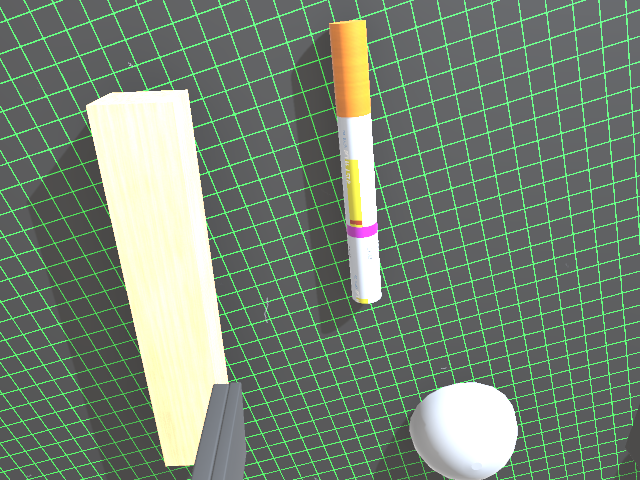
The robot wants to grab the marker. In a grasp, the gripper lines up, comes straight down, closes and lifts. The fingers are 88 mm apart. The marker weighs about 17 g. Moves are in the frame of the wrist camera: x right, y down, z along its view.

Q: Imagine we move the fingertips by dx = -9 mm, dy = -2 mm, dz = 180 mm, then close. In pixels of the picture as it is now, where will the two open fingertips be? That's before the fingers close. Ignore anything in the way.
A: (274, 307) and (430, 305)

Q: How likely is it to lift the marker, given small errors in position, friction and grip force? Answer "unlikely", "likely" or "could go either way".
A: could go either way

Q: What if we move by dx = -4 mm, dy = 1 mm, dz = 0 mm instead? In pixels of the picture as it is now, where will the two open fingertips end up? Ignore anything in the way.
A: (226, 423) and (617, 418)
